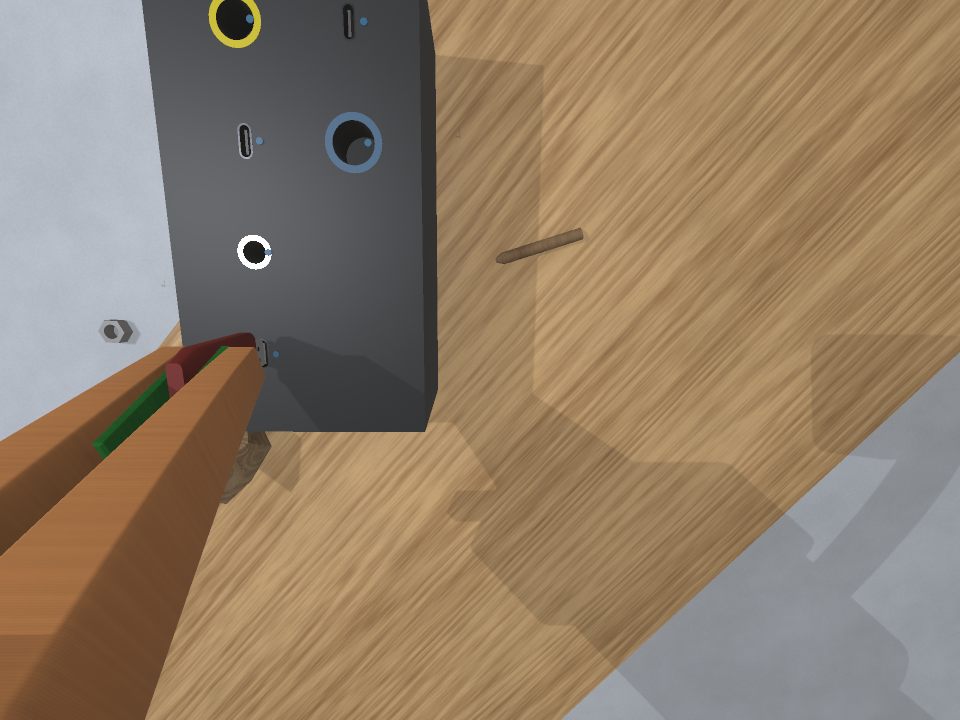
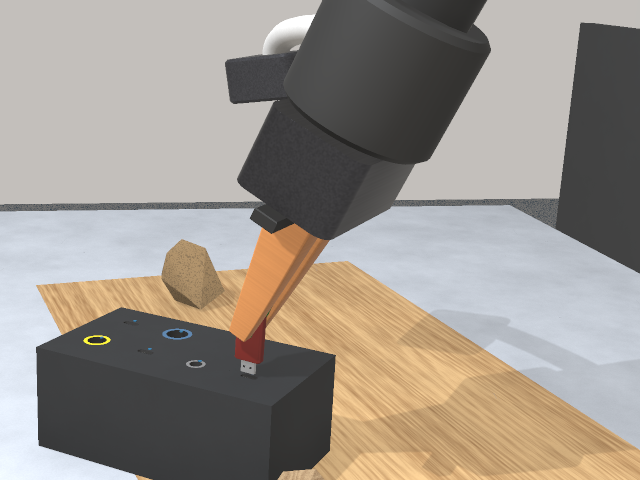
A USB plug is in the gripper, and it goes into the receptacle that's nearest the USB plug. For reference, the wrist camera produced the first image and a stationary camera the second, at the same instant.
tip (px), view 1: (260, 352)
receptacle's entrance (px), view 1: (263, 353)
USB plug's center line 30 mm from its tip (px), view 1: (197, 376)
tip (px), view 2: (248, 372)
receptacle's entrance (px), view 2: (248, 376)
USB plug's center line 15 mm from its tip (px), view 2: (249, 344)
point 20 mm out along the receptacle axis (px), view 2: (250, 339)
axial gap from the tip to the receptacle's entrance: 2.2 mm
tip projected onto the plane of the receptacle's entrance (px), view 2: (247, 376)
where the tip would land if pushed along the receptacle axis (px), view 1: (263, 351)
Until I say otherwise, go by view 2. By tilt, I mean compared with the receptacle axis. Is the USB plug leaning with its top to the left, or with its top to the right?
Top to the right
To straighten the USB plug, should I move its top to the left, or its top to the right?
Top to the left
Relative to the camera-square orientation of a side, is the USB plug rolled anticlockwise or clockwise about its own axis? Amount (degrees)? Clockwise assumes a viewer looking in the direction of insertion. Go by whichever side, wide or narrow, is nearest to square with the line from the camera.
Hard to tell from this view: somewhere between 48 degrees clockwise and 20 degrees clockwise. A closer look or another angle would help.
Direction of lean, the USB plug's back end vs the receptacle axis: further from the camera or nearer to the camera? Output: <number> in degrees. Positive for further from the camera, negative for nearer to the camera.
-1
